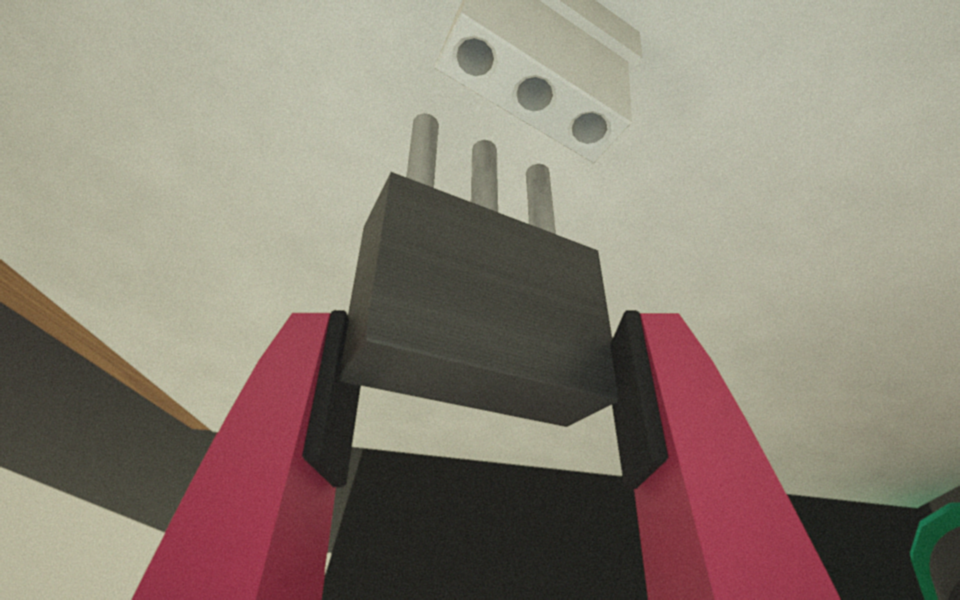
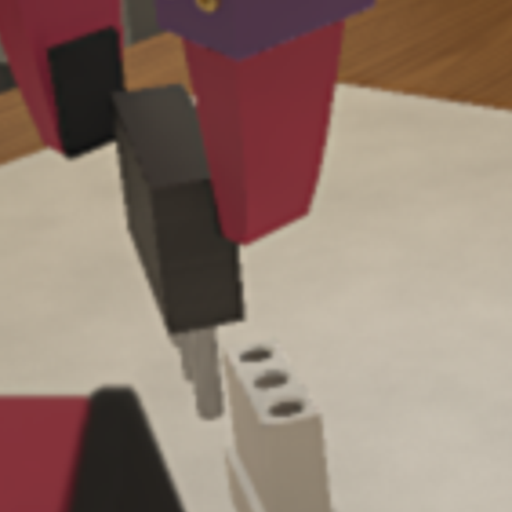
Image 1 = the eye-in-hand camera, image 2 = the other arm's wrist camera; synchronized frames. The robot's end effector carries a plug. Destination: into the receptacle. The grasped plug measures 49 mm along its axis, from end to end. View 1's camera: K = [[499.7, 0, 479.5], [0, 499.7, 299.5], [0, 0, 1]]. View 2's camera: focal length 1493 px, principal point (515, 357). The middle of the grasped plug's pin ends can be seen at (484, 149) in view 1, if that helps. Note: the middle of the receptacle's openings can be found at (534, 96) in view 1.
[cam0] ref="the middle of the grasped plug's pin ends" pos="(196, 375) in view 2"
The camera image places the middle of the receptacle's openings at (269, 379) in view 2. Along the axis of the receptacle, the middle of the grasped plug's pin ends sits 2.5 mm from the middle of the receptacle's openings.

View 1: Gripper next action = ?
Swing the plug's back end 8.7 degrees left and 3.4 degrees to the near side, pivoting on its tip. Shift the plug 7.0 mm right and 11.0 mm to the near side. Then slide it straight in.
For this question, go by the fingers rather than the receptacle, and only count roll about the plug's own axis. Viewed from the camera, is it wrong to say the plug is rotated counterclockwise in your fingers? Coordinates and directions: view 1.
Yes
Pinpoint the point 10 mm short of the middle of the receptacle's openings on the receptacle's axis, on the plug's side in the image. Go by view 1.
(529, 129)
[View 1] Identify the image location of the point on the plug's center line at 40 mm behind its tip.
(484, 333)
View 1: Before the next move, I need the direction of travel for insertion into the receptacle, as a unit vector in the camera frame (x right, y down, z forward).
[0.15, -0.78, 0.61]
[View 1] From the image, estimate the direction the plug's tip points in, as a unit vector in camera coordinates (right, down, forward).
[0.01, -0.83, 0.55]
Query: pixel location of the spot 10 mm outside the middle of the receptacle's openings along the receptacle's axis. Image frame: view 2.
(263, 330)
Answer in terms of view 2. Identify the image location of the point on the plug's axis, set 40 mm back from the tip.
(173, 180)
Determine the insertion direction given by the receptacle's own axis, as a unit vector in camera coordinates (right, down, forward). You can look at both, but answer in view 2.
[0.04, 0.90, 0.44]
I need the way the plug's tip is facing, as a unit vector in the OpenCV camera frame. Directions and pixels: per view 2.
[-0.02, 0.82, 0.57]
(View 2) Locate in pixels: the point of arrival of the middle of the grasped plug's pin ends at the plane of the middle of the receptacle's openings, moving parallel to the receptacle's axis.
(198, 387)
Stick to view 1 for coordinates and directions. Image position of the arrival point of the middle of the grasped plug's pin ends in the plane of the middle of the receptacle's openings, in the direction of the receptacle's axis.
(486, 142)
